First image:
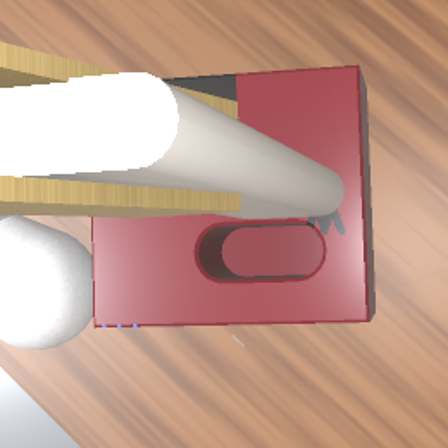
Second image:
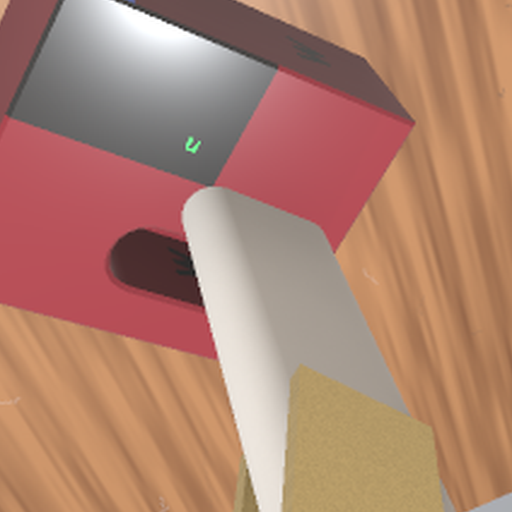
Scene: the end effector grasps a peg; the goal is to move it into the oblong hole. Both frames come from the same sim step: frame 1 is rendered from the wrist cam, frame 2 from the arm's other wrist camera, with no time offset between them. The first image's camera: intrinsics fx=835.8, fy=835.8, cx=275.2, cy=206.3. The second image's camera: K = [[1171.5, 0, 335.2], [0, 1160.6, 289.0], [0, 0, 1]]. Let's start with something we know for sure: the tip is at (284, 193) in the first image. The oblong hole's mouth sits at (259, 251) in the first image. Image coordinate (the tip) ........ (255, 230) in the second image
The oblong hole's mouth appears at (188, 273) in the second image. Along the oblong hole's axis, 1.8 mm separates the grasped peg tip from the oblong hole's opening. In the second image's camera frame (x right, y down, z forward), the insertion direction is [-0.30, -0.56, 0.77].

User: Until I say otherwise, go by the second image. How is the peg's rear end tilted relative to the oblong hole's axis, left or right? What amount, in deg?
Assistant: left, 3 degrees
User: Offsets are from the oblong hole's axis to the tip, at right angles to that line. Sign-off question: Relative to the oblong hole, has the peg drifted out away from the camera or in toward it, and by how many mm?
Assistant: In toward the camera, 4.8 mm
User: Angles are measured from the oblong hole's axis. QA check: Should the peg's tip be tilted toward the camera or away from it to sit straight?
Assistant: The tip should be tilted 5° toward the camera.
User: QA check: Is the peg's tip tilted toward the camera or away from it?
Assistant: The tip is tilted 5° away from the camera.
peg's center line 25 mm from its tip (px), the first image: (257, 185)
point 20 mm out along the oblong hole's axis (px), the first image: (244, 252)
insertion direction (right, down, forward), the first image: [0.17, 0.05, 0.98]
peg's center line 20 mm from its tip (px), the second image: (274, 279)
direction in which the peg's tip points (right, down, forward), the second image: [-0.23, -0.52, 0.82]
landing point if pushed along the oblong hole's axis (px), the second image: (253, 226)
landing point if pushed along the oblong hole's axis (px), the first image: (285, 194)
